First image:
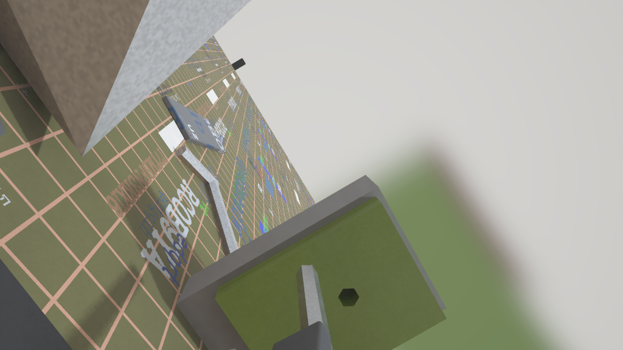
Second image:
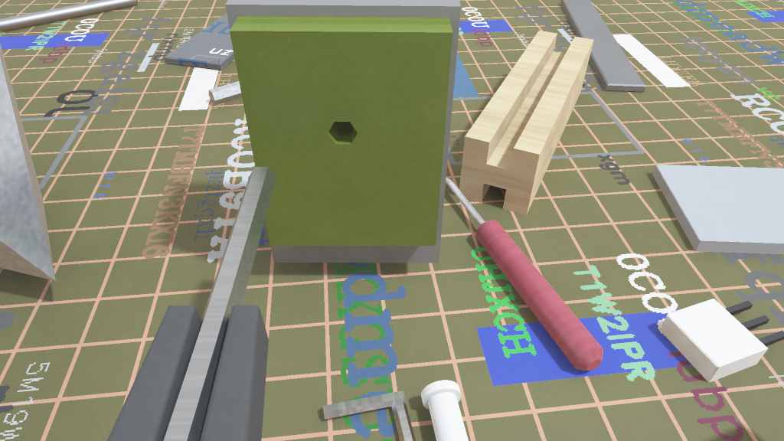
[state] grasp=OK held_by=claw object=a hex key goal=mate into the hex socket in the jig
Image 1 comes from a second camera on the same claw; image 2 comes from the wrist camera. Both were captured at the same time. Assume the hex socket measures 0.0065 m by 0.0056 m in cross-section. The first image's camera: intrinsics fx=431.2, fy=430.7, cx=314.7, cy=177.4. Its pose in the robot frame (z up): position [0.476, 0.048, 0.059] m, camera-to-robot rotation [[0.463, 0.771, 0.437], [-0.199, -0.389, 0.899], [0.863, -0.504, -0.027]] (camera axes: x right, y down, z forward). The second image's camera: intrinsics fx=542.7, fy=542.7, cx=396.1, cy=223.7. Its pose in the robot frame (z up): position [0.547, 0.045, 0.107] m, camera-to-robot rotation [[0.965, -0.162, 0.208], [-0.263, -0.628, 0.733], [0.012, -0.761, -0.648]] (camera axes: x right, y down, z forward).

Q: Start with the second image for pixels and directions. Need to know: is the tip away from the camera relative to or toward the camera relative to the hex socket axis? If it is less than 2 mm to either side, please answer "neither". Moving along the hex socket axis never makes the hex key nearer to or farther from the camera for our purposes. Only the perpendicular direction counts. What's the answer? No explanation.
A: away
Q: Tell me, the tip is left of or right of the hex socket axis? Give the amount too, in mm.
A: left, 14.3 mm
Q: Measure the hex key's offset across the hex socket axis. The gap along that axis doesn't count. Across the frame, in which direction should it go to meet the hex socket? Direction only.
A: right
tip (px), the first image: (306, 273)
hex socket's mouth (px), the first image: (348, 297)
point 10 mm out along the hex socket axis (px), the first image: (354, 314)
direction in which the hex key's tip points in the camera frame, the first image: [-0.08, -0.18, 0.98]
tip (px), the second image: (263, 175)
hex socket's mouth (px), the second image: (342, 133)
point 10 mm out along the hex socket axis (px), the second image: (339, 159)
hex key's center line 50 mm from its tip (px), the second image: (199, 385)
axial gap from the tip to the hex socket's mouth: 8.5 mm
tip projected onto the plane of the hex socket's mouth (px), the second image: (270, 153)
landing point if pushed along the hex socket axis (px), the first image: (305, 261)
